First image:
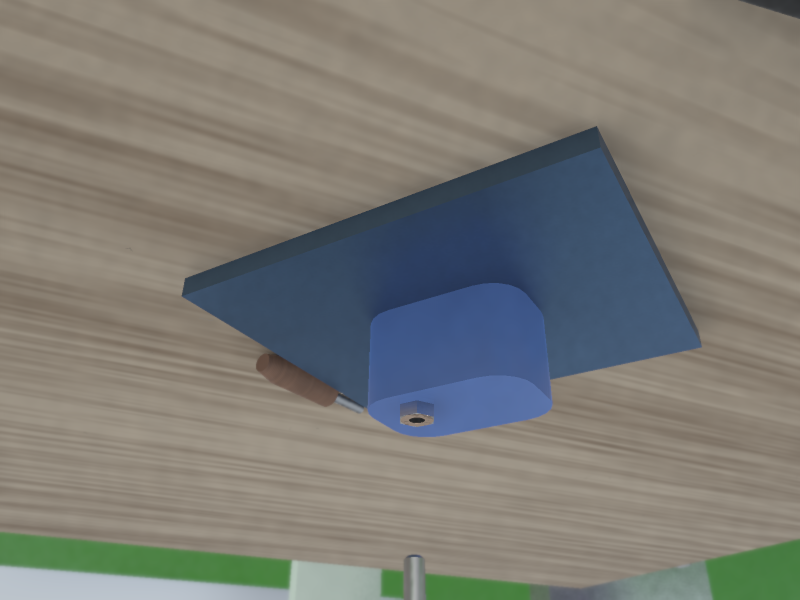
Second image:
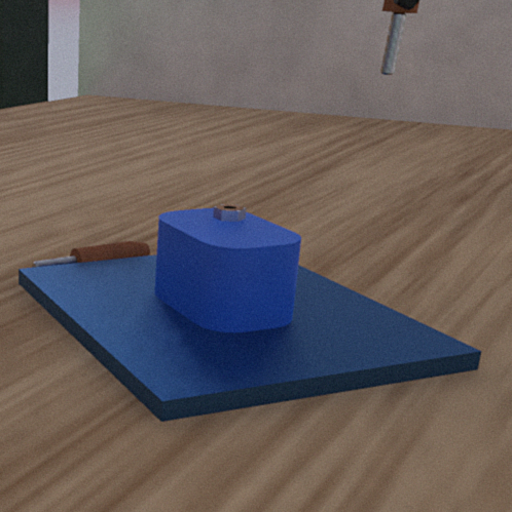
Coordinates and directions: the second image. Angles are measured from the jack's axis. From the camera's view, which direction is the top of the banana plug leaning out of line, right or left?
Right
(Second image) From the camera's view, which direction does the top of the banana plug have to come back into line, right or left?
Left
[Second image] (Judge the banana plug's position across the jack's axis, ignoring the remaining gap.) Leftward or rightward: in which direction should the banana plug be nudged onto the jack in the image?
Leftward
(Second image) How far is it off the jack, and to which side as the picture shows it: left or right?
42.8 mm to the right
